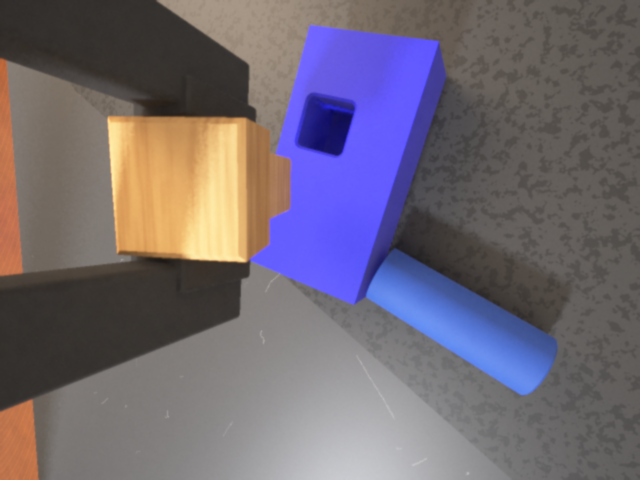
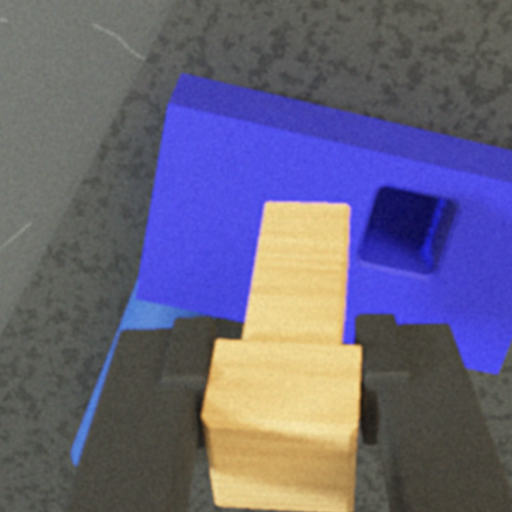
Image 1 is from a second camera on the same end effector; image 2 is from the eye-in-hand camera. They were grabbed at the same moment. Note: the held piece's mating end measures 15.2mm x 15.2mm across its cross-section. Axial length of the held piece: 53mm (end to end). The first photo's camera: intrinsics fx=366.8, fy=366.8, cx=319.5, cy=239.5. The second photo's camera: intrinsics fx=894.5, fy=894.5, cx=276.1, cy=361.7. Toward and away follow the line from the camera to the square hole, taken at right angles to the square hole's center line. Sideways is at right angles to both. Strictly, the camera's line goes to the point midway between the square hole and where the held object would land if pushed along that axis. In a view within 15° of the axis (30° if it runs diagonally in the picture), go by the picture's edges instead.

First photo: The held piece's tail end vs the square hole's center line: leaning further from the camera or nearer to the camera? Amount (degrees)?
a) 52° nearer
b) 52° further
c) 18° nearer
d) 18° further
c
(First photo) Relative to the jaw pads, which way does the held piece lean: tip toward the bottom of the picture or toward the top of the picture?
up
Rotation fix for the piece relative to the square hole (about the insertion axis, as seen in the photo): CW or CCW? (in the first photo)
CW
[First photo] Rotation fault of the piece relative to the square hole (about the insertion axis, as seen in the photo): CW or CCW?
CCW
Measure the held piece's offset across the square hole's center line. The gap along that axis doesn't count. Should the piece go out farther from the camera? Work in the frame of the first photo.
No
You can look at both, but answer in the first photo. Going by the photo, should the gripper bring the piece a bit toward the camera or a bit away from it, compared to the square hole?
A bit toward the camera, 0.9 mm.
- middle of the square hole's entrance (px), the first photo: (324, 124)
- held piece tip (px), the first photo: (265, 183)
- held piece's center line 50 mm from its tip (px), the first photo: (185, 189)
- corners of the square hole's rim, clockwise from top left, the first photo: (309, 93), (356, 103), (340, 156), (295, 144)
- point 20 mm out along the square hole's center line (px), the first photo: (297, 107)
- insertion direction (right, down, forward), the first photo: [0.40, -0.04, 0.92]
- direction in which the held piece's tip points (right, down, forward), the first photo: [0.11, -0.17, 0.98]
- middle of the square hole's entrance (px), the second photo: (407, 233)
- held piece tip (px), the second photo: (307, 236)
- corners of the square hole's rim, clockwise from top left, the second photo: (379, 185), (460, 203), (434, 278), (356, 261)
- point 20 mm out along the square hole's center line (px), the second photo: (421, 272)
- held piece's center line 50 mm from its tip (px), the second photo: (283, 454)
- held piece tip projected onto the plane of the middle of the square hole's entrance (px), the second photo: (304, 196)
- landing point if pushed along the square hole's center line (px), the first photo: (298, 189)
